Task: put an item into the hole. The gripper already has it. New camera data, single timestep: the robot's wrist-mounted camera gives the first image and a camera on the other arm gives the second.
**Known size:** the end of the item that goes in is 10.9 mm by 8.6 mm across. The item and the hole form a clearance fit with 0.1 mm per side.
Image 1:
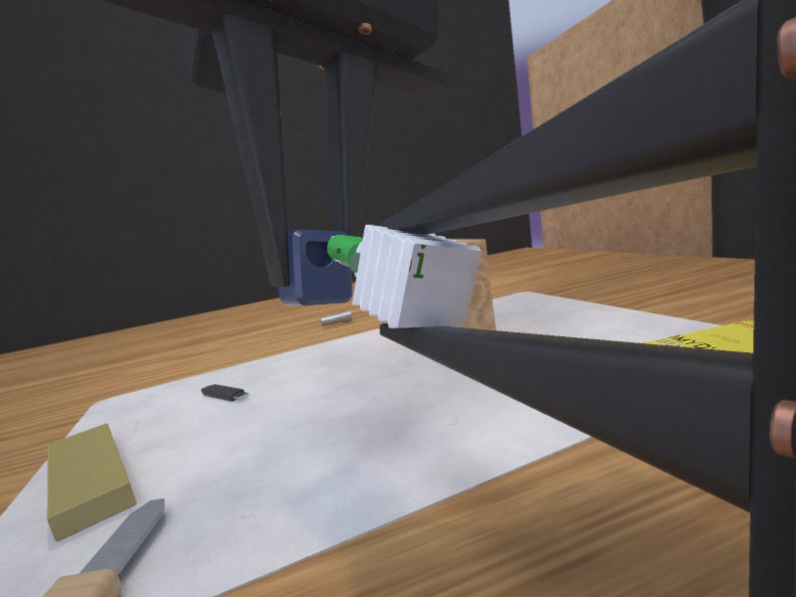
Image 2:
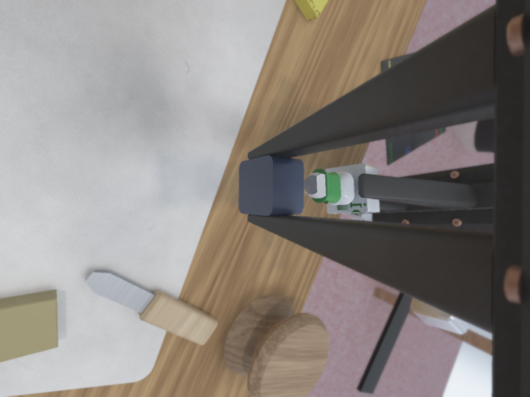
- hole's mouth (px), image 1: (321, 250)
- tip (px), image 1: (339, 244)
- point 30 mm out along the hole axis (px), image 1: (368, 241)
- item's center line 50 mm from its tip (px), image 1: (434, 285)
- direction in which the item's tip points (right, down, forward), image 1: [-0.58, -0.30, 0.76]
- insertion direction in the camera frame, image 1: [-0.61, -0.01, 0.79]
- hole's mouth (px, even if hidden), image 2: (294, 191)
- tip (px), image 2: (312, 184)
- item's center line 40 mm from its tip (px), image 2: (350, 190)
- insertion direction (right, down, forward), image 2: [-0.83, 0.00, -0.56]
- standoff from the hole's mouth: 8.0 mm
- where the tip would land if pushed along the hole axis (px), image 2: (297, 184)
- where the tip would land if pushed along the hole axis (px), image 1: (328, 247)
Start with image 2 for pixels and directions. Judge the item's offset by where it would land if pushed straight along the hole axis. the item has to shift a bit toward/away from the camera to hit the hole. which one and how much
away, 1.2 mm
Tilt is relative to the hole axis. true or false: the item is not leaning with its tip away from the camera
true
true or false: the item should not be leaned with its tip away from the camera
false
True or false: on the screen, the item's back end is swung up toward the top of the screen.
False
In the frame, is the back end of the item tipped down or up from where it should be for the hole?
down
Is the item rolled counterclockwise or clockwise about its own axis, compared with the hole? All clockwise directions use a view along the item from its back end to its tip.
clockwise
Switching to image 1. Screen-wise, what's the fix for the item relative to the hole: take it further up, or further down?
Take it further down on the screen.
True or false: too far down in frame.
False
